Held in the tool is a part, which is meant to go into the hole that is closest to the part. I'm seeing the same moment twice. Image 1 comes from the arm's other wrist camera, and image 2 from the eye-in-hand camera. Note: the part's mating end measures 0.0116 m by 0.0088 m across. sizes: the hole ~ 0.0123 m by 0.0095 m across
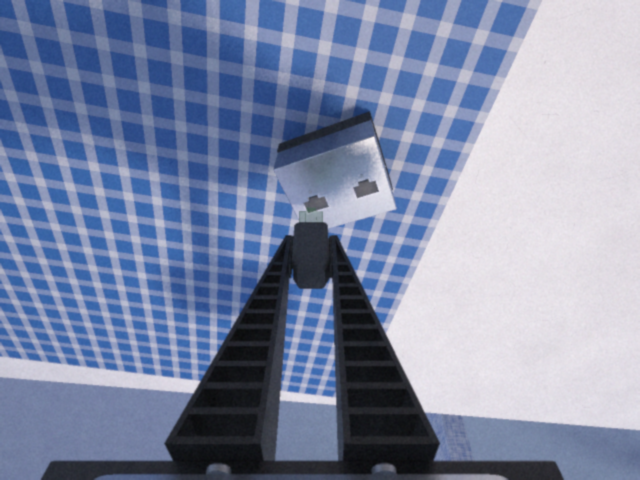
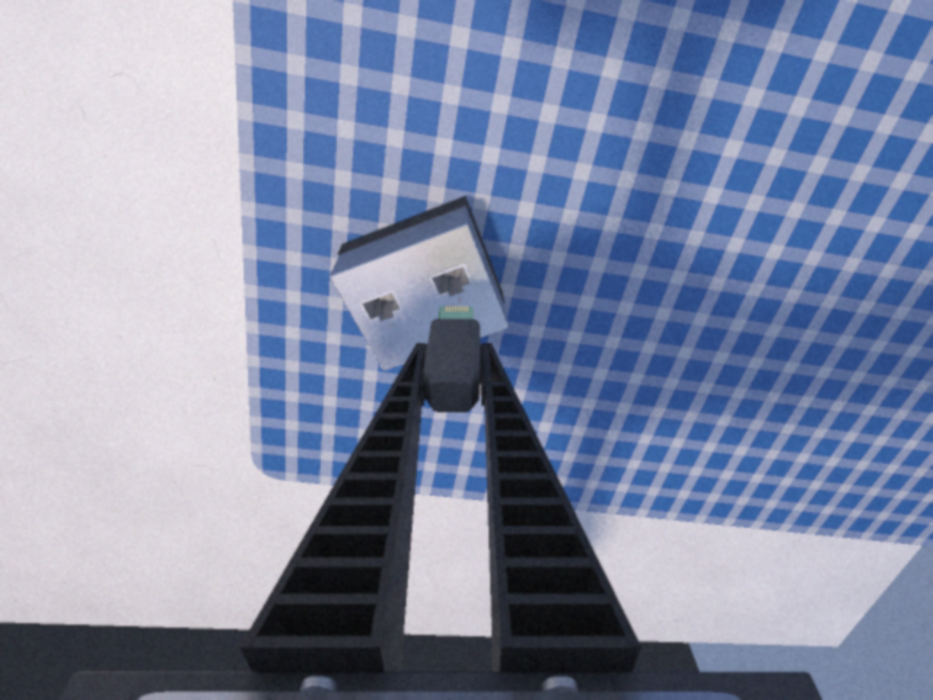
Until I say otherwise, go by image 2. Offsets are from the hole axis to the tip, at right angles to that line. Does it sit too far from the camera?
Yes.
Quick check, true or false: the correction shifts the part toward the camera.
True
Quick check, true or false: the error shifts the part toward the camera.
False
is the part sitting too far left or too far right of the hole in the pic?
too far right
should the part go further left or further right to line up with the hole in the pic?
further left
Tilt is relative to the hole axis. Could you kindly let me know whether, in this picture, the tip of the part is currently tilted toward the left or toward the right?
The tip is tilted toward the right.
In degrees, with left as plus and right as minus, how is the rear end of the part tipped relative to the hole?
+2.9°
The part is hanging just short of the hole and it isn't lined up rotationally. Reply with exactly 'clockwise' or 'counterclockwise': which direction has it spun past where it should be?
clockwise
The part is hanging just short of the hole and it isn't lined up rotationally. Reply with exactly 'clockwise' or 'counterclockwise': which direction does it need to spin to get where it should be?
counterclockwise
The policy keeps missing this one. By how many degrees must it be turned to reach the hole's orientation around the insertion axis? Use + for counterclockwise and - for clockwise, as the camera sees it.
21.0°
